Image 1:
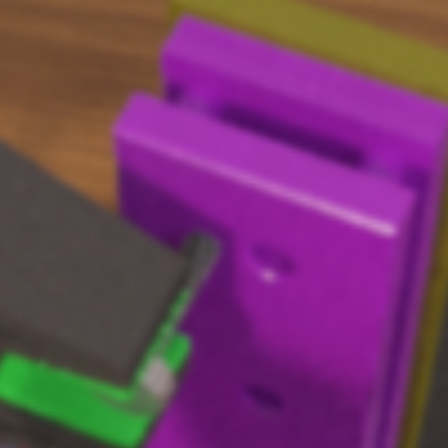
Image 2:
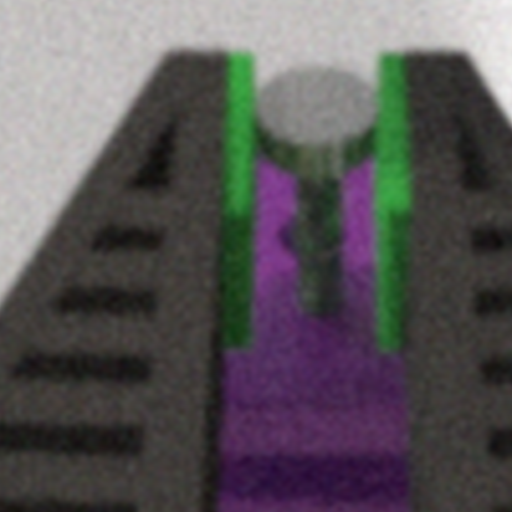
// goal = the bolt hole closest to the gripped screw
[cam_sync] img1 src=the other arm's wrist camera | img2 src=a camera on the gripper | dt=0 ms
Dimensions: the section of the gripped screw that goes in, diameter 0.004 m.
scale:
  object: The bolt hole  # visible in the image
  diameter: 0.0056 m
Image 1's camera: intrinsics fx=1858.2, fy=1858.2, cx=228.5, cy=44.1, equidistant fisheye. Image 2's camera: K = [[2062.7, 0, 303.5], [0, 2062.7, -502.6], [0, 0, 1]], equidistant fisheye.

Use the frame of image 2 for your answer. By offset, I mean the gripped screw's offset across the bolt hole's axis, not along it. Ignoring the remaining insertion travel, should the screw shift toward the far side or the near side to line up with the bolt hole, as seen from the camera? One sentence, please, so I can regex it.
It should shift toward the far side.
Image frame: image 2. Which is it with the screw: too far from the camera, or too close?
Too close to the camera, 8 mm.
